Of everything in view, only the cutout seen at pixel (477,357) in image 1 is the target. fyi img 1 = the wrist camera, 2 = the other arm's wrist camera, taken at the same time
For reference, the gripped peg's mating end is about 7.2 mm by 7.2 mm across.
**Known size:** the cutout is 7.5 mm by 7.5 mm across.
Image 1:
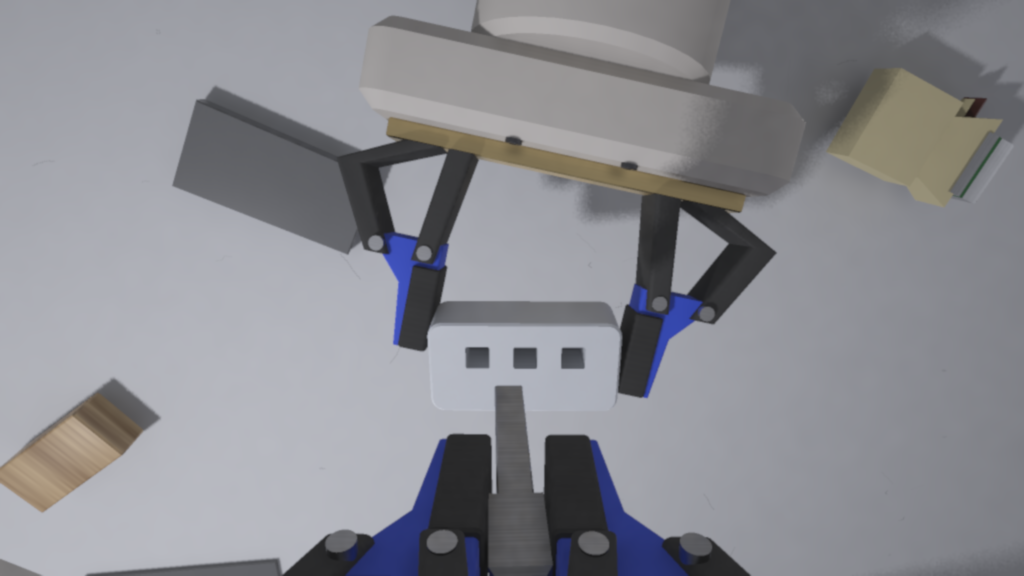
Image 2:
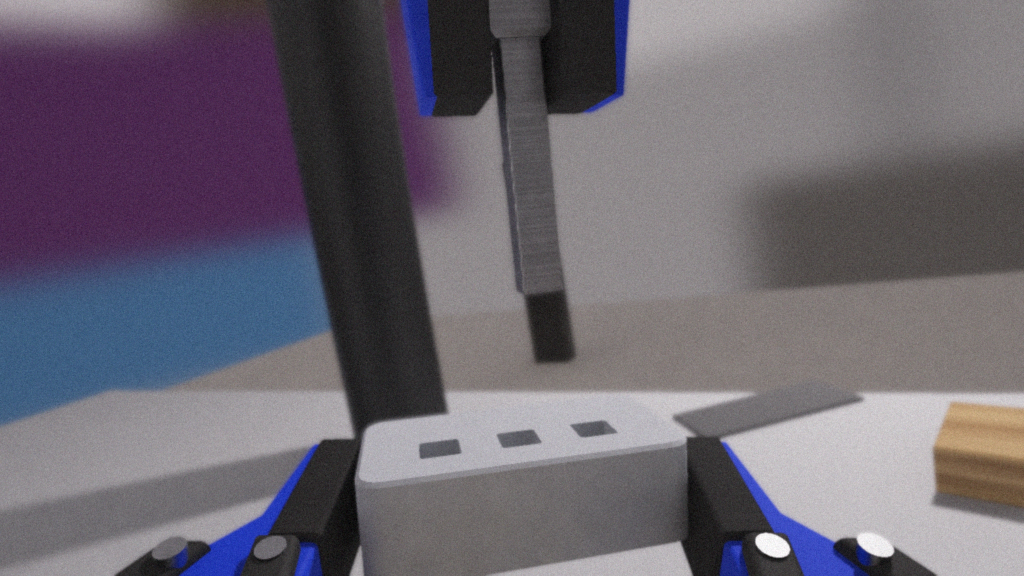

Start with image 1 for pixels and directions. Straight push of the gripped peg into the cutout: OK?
No. Tilt the gripped peg's back end 3° to the left, pivoting on its leading end. Shift the gripped peg 0.98 cm to the left and 0.41 cm away from the viewer. Then push it straight in.
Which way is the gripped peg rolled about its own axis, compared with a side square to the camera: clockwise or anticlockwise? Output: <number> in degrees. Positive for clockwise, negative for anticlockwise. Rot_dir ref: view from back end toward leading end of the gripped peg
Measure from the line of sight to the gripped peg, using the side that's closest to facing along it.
3
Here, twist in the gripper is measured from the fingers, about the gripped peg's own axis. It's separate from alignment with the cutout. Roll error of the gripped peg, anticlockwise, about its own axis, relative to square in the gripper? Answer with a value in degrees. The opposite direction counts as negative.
0
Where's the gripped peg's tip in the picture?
(508, 397)
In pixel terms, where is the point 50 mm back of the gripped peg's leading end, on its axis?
(517, 542)
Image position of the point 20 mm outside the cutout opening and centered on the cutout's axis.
(472, 391)
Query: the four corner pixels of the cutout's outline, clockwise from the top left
(465, 347), (489, 347), (489, 368), (465, 368)
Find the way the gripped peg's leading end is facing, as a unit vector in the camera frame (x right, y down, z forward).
[-0.04, -0.33, 0.94]
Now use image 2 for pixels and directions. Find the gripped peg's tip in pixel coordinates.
(539, 290)
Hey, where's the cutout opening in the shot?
(593, 428)
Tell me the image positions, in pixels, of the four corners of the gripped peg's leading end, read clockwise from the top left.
(515, 290), (553, 285), (564, 290), (523, 295)
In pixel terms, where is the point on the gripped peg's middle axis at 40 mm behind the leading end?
(516, 57)
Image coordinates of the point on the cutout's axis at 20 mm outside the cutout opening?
(589, 327)
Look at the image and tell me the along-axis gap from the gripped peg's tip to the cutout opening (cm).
2.82 cm
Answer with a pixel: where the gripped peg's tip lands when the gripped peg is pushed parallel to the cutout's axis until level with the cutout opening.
(546, 441)
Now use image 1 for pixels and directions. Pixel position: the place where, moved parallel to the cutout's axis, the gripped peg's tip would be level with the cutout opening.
(510, 348)
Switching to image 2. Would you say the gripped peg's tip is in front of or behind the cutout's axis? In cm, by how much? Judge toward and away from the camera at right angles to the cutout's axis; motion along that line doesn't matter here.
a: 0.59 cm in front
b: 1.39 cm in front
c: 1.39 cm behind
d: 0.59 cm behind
a
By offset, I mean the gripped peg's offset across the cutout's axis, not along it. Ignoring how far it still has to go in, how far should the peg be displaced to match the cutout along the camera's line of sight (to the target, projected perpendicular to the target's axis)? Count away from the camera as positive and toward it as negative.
+5.9 mm
